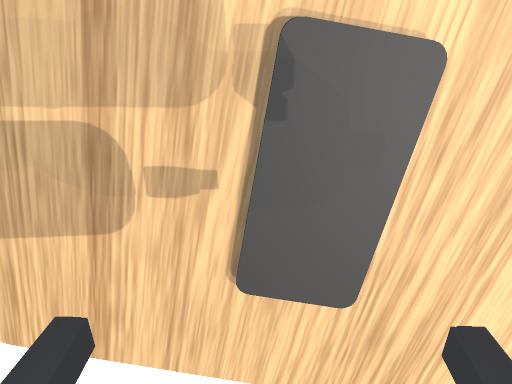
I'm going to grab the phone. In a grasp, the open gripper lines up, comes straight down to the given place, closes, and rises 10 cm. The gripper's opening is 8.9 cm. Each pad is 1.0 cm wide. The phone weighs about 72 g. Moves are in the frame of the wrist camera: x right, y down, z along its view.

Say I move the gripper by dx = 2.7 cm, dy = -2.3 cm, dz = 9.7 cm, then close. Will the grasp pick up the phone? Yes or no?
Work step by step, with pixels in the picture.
Open fingertips: [228, 216] and [399, 219]
Their height above the table: 0.5 cm
Way in: clear.
The fingers overlap it by 0.4 cm from their tips.
Width at the pads: 7.2 cm
Once gripped, the pads press on it about 10° from head-on.
Weight: about 72 g
Center of mass: [323, 185], 1.8 cm horizontally from the middle of where it's gripped
The pads can hold that.
Answer: Yes
